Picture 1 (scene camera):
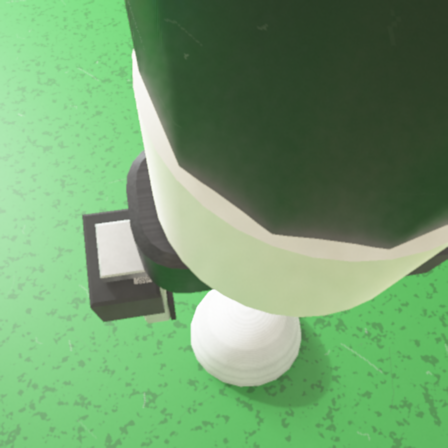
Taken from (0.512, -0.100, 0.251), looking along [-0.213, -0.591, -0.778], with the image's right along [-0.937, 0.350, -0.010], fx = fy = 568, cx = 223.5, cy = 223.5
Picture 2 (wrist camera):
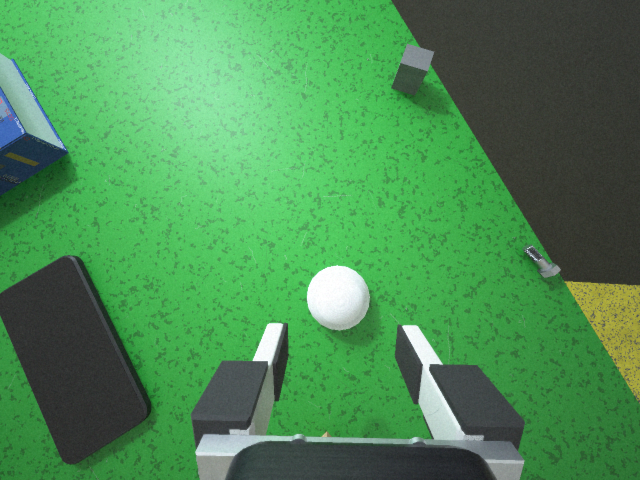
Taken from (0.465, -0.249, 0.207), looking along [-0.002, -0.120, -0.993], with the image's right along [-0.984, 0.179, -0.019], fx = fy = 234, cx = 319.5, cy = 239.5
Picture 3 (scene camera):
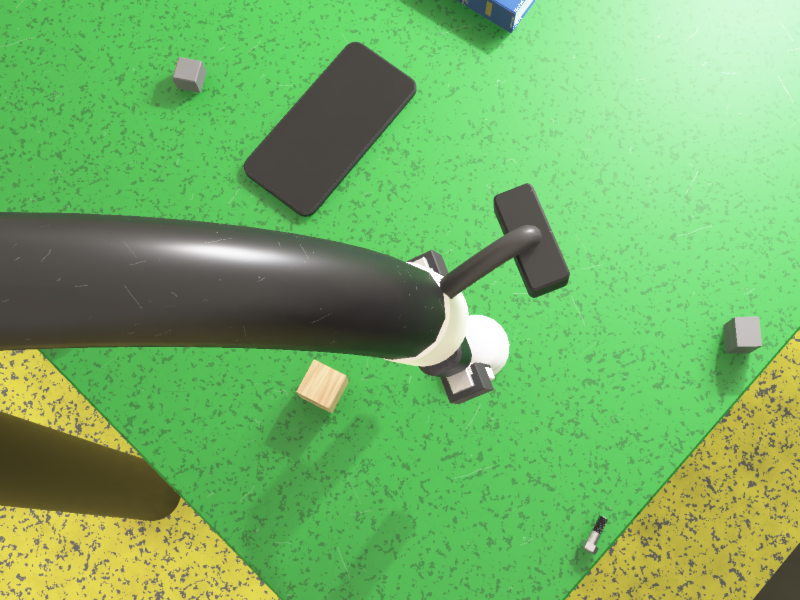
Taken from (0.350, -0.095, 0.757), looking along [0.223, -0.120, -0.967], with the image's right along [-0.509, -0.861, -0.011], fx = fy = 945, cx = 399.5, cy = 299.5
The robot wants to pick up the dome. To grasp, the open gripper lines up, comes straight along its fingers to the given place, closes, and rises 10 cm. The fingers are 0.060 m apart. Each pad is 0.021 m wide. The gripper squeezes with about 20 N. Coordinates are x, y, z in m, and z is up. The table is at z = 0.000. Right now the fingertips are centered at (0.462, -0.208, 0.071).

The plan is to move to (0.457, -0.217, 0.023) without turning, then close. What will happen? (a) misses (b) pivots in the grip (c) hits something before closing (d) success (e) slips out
e

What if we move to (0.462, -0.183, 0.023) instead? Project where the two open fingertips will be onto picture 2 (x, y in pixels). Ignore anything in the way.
(303, 353) and (383, 354)
